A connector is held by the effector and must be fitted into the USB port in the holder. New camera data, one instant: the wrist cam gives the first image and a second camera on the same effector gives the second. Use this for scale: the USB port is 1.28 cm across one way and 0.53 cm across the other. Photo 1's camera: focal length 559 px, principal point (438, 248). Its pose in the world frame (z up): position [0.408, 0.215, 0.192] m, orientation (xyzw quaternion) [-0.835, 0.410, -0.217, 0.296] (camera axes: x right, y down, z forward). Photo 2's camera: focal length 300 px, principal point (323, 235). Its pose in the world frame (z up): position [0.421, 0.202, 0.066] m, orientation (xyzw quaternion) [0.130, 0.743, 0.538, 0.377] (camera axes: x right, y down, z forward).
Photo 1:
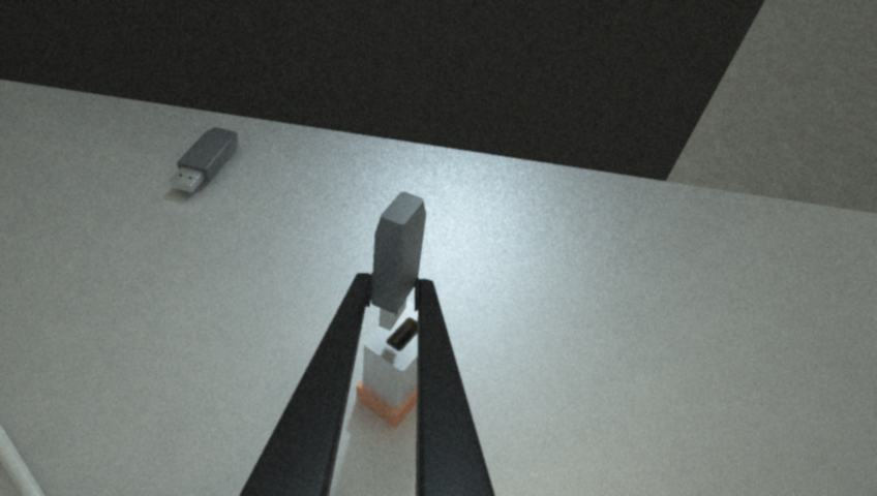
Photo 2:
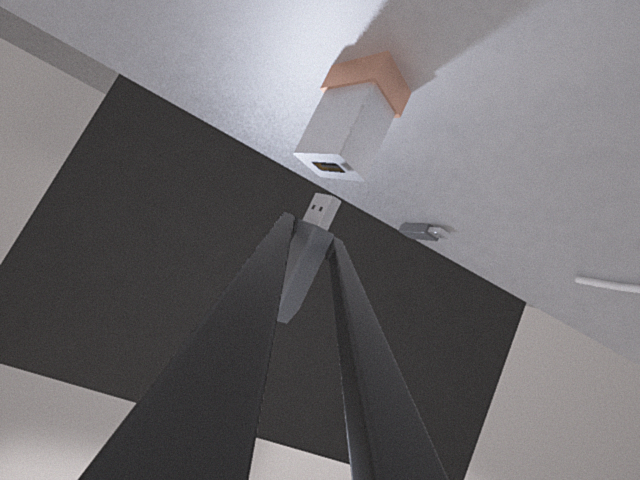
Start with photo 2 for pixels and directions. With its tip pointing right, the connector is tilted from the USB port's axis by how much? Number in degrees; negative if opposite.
0
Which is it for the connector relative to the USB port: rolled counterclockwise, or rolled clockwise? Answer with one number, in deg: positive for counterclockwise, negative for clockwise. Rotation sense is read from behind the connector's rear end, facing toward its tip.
11
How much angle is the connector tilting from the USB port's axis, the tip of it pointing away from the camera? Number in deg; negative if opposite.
-5
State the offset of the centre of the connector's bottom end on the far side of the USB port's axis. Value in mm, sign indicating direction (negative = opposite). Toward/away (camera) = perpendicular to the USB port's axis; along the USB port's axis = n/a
0.3
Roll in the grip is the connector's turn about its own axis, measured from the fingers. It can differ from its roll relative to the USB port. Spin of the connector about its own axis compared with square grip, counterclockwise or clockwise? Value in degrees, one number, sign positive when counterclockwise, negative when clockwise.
-23
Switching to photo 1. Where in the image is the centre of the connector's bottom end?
(392, 316)
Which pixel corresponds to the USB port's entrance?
(404, 333)
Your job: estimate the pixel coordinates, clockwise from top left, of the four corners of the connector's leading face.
(394, 302), (406, 307), (390, 331), (378, 326)
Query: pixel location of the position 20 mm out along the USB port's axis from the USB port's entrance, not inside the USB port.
(409, 299)
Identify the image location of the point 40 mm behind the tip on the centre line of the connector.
(401, 226)
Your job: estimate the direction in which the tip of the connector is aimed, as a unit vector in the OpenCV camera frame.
[-0.12, 0.73, 0.67]
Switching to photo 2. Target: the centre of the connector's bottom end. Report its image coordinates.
(328, 196)
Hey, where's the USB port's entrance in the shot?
(328, 167)
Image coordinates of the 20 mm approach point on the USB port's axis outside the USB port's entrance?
(305, 214)
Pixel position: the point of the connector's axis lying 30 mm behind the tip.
(292, 270)
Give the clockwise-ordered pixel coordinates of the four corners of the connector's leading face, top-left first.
(315, 192), (332, 195), (341, 201), (324, 197)
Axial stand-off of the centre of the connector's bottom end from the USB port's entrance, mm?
10.1 mm
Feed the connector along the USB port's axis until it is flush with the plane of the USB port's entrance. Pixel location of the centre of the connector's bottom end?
(339, 173)
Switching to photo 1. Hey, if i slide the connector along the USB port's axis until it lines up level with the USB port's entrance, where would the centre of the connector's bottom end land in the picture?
(390, 333)
